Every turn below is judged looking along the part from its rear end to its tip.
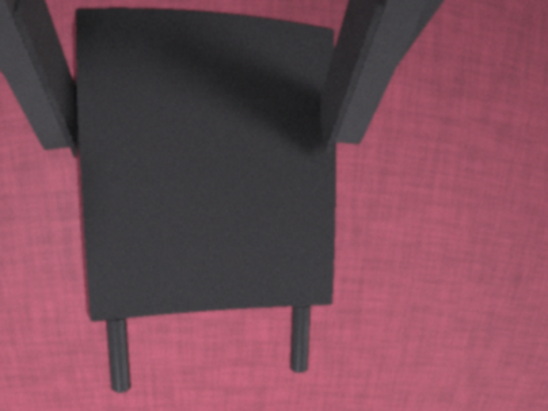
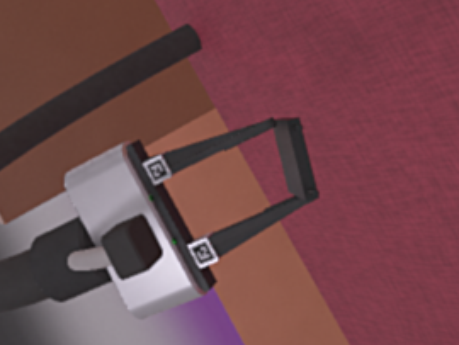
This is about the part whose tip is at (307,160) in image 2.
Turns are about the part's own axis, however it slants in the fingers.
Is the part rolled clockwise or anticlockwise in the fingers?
Anticlockwise
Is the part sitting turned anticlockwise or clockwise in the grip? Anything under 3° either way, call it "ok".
Anticlockwise
